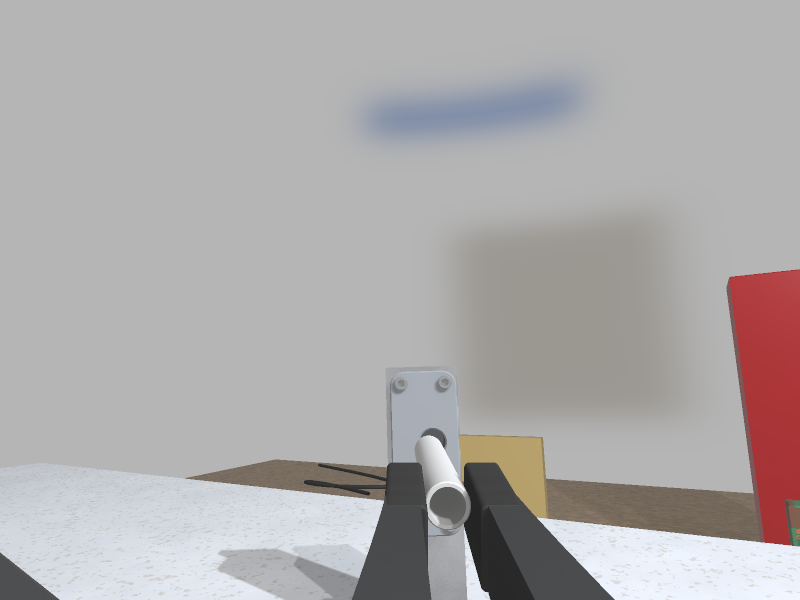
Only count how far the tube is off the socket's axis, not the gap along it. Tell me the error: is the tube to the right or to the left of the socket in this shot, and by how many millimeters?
To the left, 3 millimeters
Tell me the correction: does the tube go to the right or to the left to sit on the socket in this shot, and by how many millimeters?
To the right, 3 millimeters
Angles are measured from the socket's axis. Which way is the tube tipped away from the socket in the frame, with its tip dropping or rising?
rising
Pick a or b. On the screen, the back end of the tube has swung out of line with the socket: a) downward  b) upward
a
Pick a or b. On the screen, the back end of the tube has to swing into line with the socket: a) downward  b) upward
b
